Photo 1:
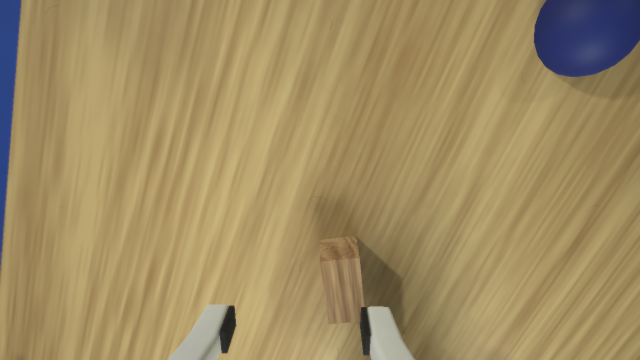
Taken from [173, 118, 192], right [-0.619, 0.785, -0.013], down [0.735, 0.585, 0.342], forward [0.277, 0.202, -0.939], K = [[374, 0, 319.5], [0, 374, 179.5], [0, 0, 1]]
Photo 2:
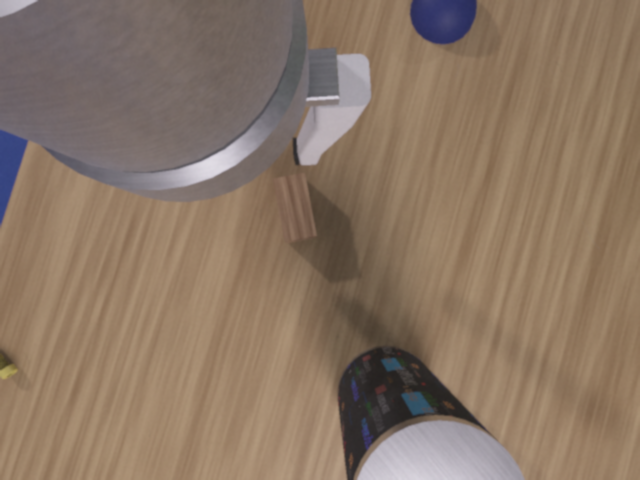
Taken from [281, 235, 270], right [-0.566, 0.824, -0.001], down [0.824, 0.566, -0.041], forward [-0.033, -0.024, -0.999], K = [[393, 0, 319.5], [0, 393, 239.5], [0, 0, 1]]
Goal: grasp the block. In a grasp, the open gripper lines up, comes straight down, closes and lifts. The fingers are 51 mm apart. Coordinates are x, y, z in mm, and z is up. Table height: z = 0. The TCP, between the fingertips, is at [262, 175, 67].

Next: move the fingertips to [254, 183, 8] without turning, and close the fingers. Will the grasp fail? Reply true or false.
true
